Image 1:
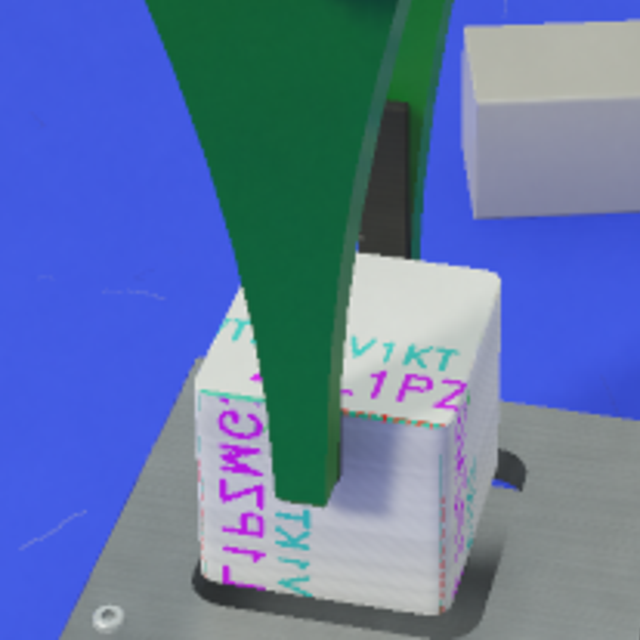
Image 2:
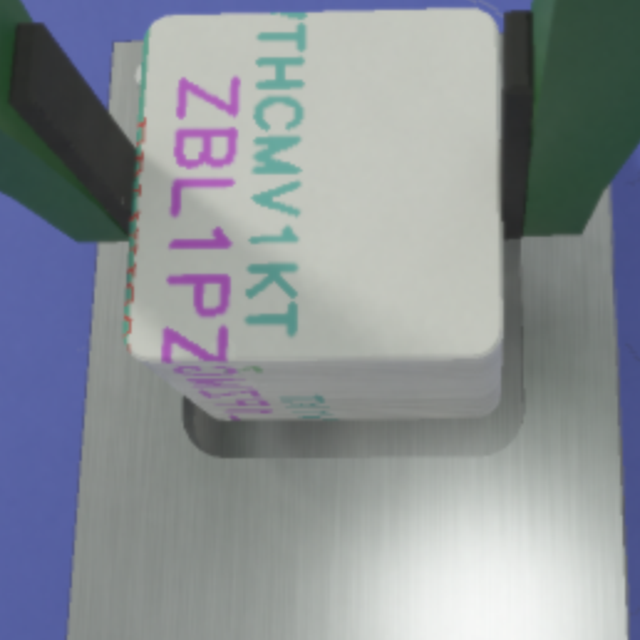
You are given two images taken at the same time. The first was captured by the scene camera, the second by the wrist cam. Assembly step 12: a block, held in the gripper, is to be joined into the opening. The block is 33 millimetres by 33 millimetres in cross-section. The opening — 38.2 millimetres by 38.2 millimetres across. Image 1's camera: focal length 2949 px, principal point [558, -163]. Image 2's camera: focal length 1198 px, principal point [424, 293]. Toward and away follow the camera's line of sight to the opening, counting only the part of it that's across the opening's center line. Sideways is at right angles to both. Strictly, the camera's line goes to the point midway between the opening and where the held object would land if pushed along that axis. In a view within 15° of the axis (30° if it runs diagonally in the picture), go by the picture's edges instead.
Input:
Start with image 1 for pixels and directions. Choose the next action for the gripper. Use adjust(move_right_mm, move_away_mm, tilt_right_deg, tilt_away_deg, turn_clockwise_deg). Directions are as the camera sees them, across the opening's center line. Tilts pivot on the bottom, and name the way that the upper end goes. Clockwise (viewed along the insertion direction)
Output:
adjust(1.3, -0.3, 0, 0, 0)
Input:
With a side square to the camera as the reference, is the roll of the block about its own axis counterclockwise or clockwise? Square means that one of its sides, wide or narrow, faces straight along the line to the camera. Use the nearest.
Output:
clockwise
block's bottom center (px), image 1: [353, 515]
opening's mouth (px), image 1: [363, 524]
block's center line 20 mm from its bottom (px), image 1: [352, 395]
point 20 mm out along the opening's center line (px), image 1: [363, 403]
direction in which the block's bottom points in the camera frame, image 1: [-0.03, 0.89, 0.46]
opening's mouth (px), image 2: [354, 289]
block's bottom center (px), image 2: [352, 275]
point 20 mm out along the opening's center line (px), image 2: [332, 234]
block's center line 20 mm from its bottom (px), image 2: [330, 216]
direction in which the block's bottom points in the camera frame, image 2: [0.05, 0.27, 0.96]
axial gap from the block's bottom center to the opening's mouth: 0.1 cm
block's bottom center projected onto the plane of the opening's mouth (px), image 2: [354, 278]
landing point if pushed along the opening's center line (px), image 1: [353, 522]
